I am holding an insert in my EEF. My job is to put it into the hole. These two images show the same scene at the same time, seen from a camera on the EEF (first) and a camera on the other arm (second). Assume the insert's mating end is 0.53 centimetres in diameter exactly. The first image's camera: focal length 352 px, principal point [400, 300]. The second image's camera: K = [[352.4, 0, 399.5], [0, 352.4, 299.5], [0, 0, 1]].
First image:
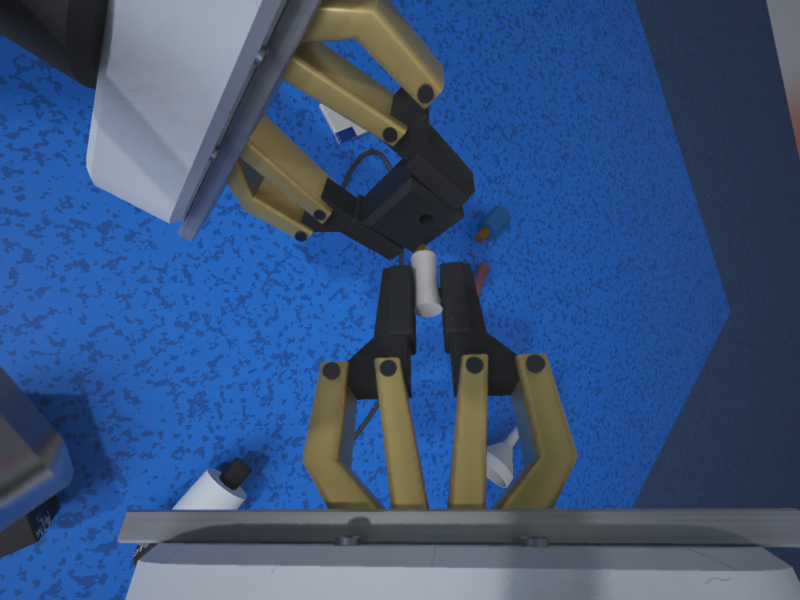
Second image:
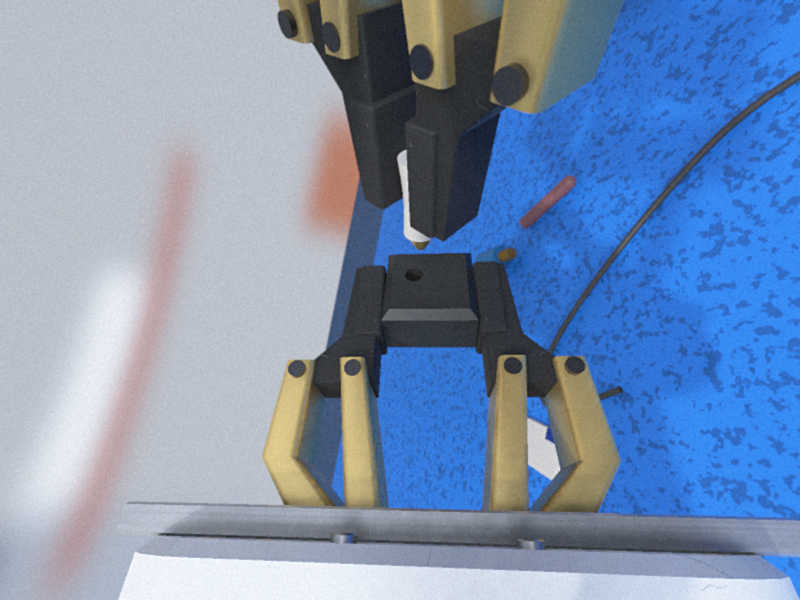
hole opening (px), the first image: [426, 219]
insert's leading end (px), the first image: [422, 246]
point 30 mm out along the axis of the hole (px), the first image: [433, 287]
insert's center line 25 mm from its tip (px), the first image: [427, 307]
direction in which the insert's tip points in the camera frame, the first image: [-0.03, -0.84, 0.54]
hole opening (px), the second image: [413, 274]
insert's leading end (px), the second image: [421, 246]
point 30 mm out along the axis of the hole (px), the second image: [407, 186]
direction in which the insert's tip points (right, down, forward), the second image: [0.08, 0.65, 0.76]
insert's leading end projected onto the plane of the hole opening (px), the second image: [422, 275]
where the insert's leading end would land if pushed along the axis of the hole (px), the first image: [420, 223]
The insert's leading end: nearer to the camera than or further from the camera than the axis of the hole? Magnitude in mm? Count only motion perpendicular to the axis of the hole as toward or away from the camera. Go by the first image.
further, 1 mm
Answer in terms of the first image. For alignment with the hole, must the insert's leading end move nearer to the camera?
yes
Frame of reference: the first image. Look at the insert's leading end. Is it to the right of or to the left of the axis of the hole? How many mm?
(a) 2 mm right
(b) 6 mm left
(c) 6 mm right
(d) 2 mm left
d
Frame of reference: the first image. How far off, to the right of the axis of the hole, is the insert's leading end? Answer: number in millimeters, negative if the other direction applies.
-2
